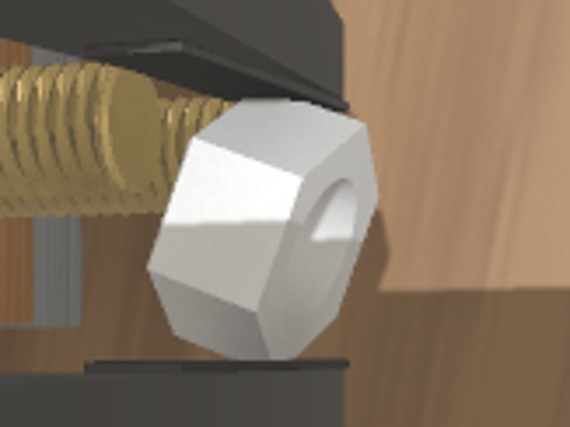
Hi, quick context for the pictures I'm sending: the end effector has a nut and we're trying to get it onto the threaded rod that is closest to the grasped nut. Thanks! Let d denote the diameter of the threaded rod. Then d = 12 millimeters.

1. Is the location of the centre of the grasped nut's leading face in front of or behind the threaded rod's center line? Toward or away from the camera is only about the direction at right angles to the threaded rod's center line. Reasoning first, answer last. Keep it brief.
Leading end at (214, 210), threaded rod at (136, 126)
Gap along the axis ≈ 8.4 mm
Pushed straight on, it lands at (123, 213)
Its miss has a component of 16.4 px toward the viewer
Scale that way ≈ 5.0 px/mm
Offset = 16.4 / 5.0 = 3.3 mm
Final answer: in front
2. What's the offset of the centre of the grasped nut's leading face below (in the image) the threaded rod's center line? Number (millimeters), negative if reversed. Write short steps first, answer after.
Leading end at (214, 210), threaded rod at (136, 126)
Gap along the axis ≈ 8.4 mm
Pushed straight on, it lands at (123, 213)
Its miss has a component of 86.3 px toward the bottom of the picture
Scale that way ≈ 11.61 px/mm
Offset = 86.3 / 11.61 = 7.4 mm
Final answer: 7.4
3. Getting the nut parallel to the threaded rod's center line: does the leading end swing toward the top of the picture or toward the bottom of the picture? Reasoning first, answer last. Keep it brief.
Leading end at (214, 210)
10 mm back along its center line: (318, 250)
If it were straight, that would be at (325, 207)
The difference has a component of 42.8 px toward the bottom of the picture
At about 12.15 px/mm, that's 42.8 / 12.15 = 3.5 mm
Its tail end leans asin(3.5 / 10) = 20° that way, so its leading end points toward the top of the picture
Final answer: down
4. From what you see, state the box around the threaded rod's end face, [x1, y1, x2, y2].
[106, 59, 163, 192]
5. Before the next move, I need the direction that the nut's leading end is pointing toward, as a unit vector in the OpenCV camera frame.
[-0.87, -0.35, 0.33]
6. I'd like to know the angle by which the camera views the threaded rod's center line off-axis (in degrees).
65°
